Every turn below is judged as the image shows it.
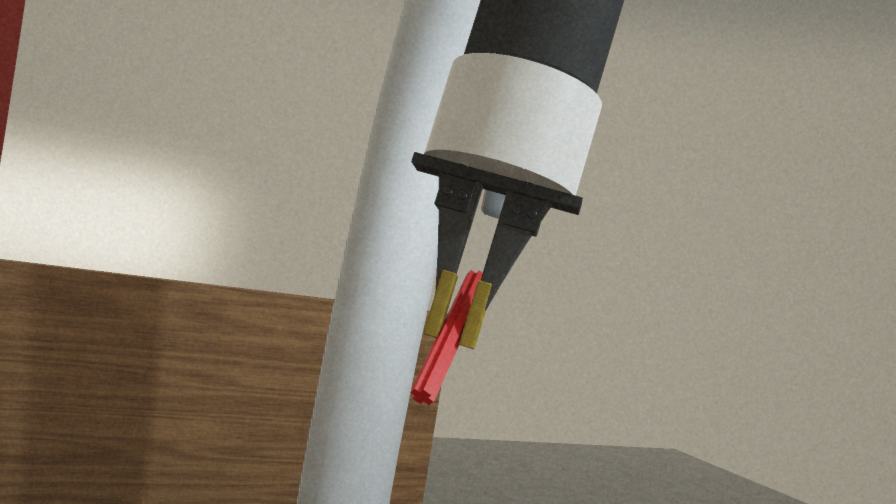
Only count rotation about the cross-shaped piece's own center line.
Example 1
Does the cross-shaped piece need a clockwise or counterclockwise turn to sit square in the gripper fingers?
counterclockwise
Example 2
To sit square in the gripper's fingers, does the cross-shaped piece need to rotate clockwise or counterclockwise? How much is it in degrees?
counterclockwise, 26°
